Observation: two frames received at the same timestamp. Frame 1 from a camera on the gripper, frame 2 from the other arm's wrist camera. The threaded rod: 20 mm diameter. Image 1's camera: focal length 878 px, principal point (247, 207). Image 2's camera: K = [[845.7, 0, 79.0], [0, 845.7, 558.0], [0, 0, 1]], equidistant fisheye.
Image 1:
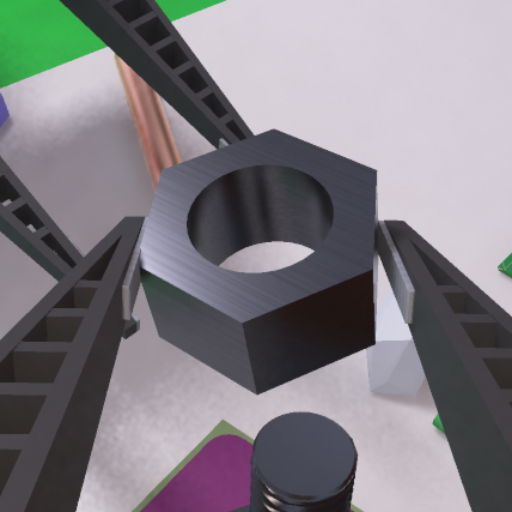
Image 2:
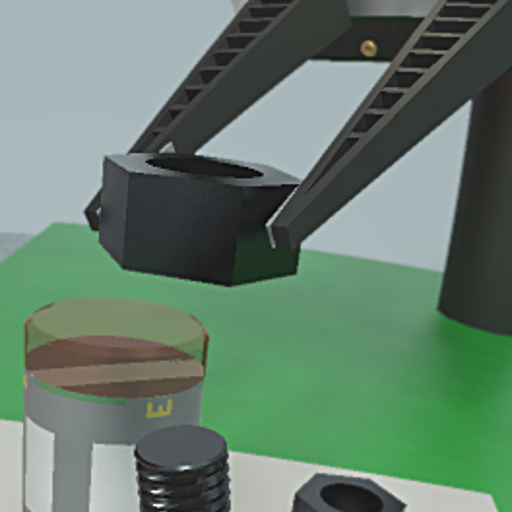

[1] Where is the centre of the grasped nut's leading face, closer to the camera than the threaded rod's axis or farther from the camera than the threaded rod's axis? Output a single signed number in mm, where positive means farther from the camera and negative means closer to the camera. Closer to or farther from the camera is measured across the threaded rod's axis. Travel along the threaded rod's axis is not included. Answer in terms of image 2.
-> -4.2
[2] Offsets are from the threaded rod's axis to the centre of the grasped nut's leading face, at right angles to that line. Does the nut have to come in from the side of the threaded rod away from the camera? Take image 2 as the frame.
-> No
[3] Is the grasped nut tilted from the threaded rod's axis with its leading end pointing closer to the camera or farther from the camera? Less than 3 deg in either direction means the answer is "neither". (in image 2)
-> neither
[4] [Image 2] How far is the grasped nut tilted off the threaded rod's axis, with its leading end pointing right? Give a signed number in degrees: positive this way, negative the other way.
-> -10
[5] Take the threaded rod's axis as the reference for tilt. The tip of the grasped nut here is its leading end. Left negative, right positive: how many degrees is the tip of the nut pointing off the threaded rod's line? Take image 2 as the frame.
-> -10°
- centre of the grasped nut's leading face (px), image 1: (272, 291)
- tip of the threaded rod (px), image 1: (304, 452)
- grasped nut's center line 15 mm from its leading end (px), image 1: (261, 225)
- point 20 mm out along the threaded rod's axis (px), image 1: (311, 380)
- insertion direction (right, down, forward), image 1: [-0.02, 0.78, 0.63]
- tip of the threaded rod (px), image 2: (180, 444)
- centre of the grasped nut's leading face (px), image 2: (195, 258)
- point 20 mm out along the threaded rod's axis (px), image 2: (172, 355)
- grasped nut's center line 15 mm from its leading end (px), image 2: (203, 177)
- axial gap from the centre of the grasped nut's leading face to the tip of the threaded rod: 40.5 mm
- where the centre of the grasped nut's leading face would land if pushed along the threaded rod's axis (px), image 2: (210, 452)
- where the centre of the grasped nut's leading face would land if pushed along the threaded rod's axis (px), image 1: (264, 452)
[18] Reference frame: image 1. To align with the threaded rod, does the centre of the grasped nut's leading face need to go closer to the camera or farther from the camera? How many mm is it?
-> farther, 0.7 mm
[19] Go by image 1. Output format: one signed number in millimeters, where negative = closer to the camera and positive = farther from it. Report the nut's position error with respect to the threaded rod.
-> -0.7
